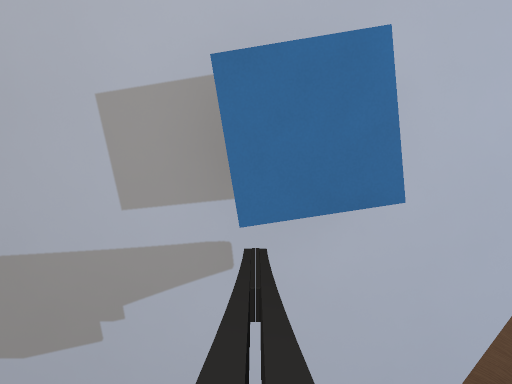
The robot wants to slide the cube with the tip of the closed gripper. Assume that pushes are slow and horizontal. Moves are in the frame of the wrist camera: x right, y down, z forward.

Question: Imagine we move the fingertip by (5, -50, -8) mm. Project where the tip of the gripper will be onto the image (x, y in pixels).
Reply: (266, 150)

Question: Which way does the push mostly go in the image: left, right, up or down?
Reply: up

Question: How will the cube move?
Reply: It slides, and turns clockwise by about 25° (seen from above).

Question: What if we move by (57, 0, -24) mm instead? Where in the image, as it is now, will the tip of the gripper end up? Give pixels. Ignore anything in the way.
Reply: (403, 275)
